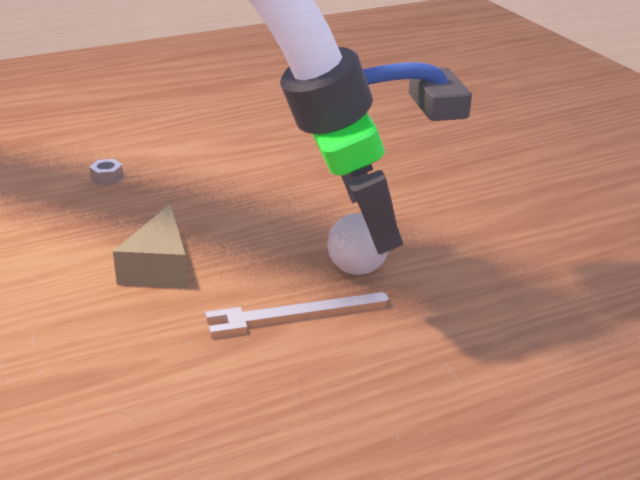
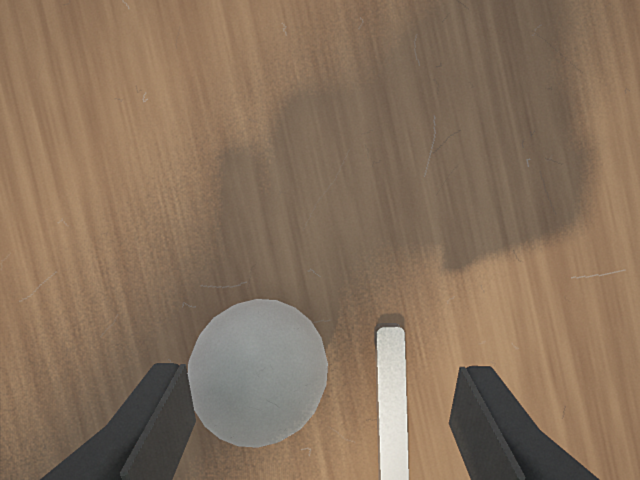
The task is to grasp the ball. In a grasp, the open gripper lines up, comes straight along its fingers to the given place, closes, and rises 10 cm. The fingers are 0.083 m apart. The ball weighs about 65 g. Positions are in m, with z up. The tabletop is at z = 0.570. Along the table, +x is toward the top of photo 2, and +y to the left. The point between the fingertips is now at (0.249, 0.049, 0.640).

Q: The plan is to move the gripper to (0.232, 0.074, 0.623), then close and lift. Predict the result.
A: It slips out of the fingers as they lift.

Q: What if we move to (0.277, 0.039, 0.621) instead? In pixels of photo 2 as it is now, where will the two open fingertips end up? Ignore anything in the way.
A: (237, 294) and (462, 295)

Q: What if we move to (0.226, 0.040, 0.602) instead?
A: (245, 404) and (438, 406)

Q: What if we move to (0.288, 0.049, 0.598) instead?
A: (228, 259) and (417, 260)

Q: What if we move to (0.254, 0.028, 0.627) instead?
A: (262, 362) and (497, 363)
